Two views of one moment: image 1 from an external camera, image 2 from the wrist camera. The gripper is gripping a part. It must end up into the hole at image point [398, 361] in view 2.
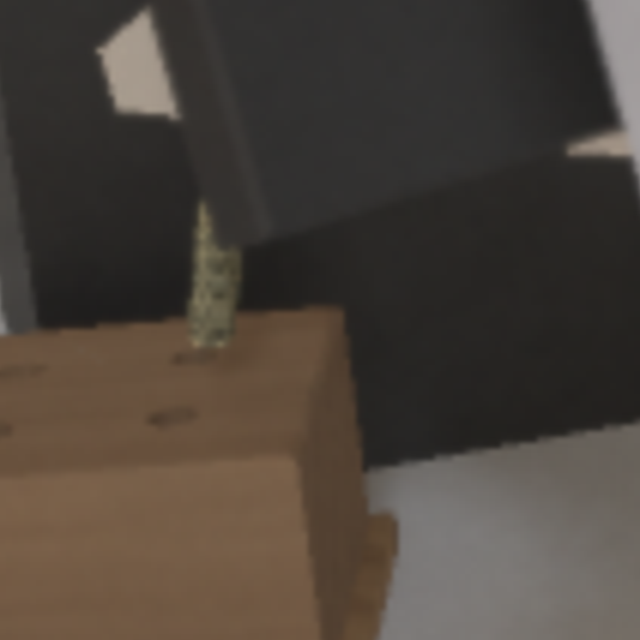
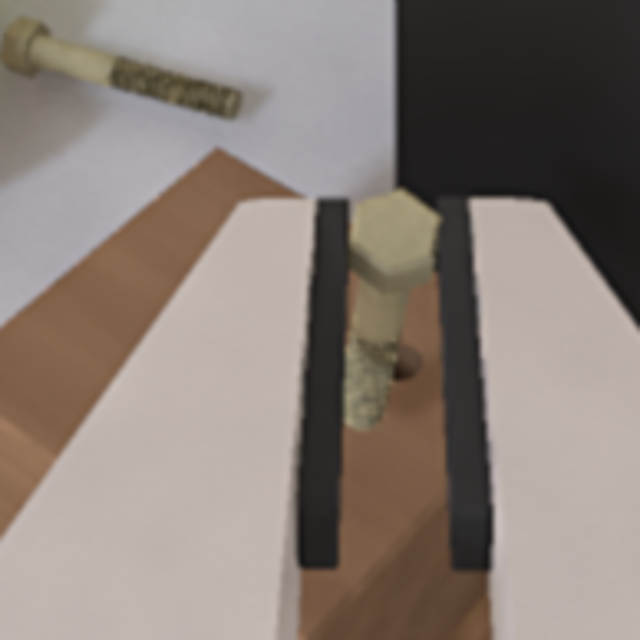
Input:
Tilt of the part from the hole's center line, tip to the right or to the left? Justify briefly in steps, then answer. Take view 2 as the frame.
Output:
Tip at [361, 408]
30 mm back along its center line: [395, 231]
If it were straight, that would be at [356, 148]
The difference has a component of 38.4 px to the right
At about 13.63 px/mm, that's 38.4 / 13.63 = 2.8 mm
Its tail end leans asin(2.8 / 30) = 5° that way, so its tip points to the left
Final answer: left
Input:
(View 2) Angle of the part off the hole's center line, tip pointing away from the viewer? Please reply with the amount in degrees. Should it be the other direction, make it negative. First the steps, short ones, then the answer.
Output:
If it were straight, the part would be seen about 39° from end-on
It's seen about 25° from end-on
Its tail end leans 39 - 25 = 14° toward the viewer, so its tip points away from the viewer
Final answer: 14
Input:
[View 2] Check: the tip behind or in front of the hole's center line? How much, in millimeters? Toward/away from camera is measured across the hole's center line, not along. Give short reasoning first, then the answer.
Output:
View 2: tip at [361, 408], hole at [398, 361]
View 1: tip at [211, 336], hole at [195, 356]
Let g be the gap along the axis, d the offset away from view 2's camera, and s the offset to the right in view 2
s ≈ -3.2 mm
In view 2 it looks -3.9 mm out along the axis: 0.65 g + 0.76 d + 0.01 s = -3.9
In view 1 it looks 1.5 mm out along the axis: 0.95 g + 0.29 d + 0.15 s = 1.5
Solving: g = 4.9 mm, d = -9.3 mm
Final answer: in front, 9.3 mm
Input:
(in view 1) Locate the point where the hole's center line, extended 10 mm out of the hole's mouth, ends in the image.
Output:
[180, 250]
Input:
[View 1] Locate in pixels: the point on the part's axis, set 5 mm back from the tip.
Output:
[215, 285]
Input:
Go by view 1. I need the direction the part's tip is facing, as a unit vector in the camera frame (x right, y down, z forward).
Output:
[-0.07, 0.86, 0.51]
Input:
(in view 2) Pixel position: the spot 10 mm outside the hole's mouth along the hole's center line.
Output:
[397, 284]
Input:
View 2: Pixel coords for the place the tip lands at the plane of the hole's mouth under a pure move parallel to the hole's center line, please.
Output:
[362, 445]
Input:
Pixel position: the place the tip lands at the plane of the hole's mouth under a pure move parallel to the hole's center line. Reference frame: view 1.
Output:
[218, 390]
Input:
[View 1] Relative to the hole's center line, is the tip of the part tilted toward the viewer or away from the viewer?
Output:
away
